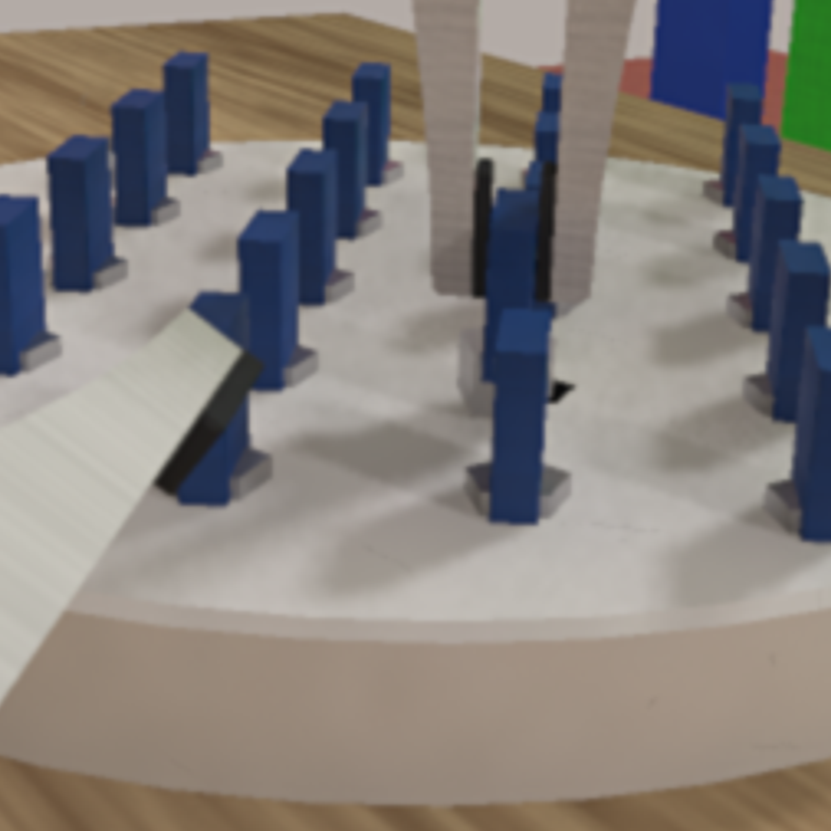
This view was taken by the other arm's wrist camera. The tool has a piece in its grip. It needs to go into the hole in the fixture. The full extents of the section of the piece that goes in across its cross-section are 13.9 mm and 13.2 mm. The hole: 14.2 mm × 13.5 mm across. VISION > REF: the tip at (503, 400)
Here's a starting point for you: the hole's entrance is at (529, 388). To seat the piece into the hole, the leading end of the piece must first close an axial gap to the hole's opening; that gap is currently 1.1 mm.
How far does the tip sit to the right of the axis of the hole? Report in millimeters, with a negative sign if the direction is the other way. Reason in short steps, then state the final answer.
Tip at (503, 400), hole at (529, 388)
Gap along the axis ≈ 1.1 mm
Pushed straight in, it lands at (503, 407)
Its miss has a component of 25.4 px to the left
Scale that way ≈ 6.8 px/mm
Offset = 25.4 / 6.8 = 3.7 mm
Answer: -3.7

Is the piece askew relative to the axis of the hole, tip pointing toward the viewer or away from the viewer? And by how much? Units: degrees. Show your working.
If it were straight, the piece would be seen about 70° from end-on
It's seen about 65° from end-on
Its back end leans 70 - 65 = 5° toward the viewer, so its tip points away from the viewer
Answer: away, 5°

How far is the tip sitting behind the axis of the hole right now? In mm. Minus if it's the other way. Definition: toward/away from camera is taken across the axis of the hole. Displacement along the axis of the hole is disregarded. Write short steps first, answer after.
Tip at (503, 400), hole at (529, 388)
Gap along the axis ≈ 1.1 mm
Pushed straight in, it lands at (503, 407)
Its miss has a component of 21.0 px toward the viewer
Scale that way ≈ 2.35 px/mm
Offset = 21.0 / 2.35 = 8.9 mm
Answer: -8.9

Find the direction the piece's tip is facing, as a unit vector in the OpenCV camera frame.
[-0.07, 0.88, 0.47]

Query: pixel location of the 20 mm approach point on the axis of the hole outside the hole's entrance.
(535, 258)

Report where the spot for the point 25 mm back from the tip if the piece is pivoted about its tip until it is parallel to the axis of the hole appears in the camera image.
(510, 232)

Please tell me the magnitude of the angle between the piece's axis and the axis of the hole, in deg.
5°
